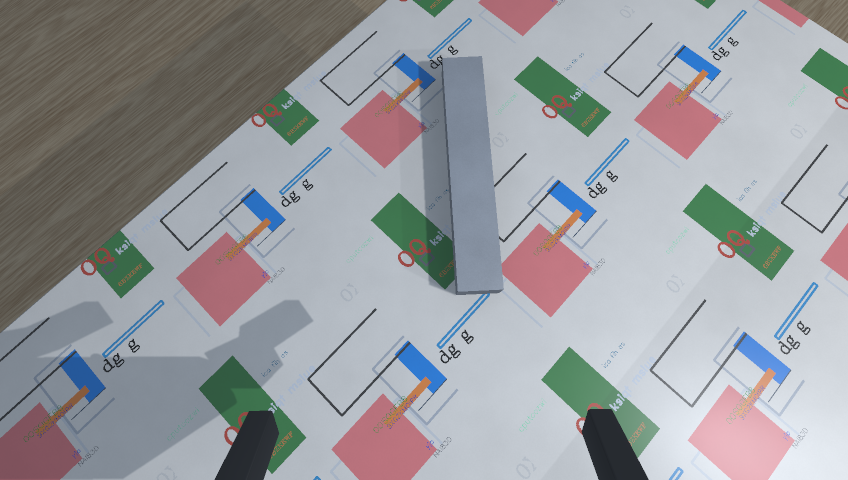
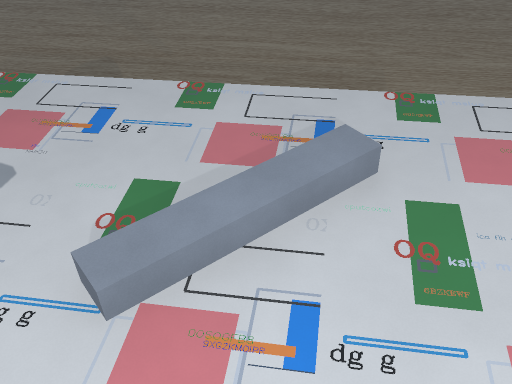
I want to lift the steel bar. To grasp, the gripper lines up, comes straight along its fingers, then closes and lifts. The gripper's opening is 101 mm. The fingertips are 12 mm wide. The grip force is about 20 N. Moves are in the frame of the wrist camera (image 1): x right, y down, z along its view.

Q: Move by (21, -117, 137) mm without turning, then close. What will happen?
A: The fingers miss it, and close on air.

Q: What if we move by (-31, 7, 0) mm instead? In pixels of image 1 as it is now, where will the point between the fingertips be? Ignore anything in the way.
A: (333, 443)
